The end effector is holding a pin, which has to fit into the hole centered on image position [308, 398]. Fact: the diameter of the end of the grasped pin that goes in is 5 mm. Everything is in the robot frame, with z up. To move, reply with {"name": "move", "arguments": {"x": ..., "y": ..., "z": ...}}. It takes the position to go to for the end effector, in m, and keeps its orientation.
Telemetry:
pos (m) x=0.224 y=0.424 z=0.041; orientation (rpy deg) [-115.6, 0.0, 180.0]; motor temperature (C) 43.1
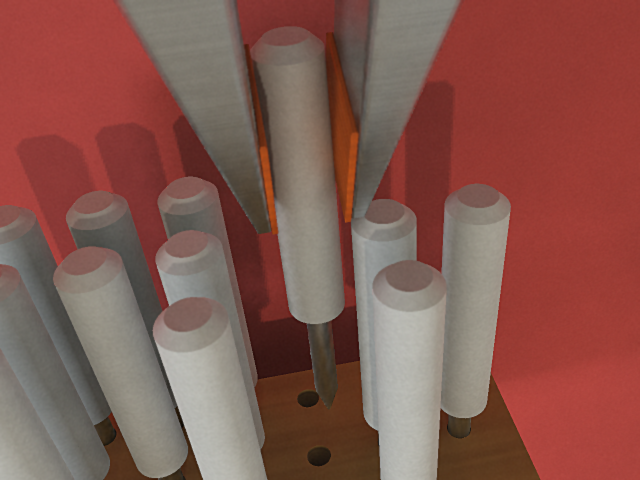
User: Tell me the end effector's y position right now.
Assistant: 0.424 m
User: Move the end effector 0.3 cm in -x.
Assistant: {"name": "move", "arguments": {"x": 0.221, "y": 0.424, "z": 0.041}}
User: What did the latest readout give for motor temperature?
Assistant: 43.1 C
